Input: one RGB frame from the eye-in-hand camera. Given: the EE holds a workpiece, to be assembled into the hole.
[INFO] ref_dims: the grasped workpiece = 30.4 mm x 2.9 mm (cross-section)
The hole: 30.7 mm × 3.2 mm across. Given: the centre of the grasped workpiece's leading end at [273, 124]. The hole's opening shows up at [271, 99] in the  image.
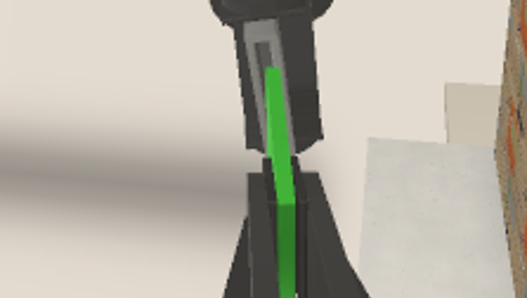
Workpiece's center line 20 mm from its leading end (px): [279, 194]
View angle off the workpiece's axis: 41 degrees
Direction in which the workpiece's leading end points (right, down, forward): [-0.02, -0.48, 0.88]
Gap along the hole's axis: 8.1 mm
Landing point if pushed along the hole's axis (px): [271, 99]
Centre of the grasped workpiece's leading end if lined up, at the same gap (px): [273, 124]
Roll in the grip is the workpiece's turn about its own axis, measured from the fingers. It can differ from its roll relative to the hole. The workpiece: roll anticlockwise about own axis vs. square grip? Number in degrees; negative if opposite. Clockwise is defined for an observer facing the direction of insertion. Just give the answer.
1
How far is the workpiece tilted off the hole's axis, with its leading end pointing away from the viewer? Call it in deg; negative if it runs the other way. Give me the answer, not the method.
0
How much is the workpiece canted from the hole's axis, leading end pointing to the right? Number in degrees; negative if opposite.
0
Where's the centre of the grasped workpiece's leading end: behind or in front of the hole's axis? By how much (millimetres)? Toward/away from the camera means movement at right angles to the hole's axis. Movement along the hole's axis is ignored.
0.0 mm
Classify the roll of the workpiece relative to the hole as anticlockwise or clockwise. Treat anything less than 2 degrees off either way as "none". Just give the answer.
Clockwise
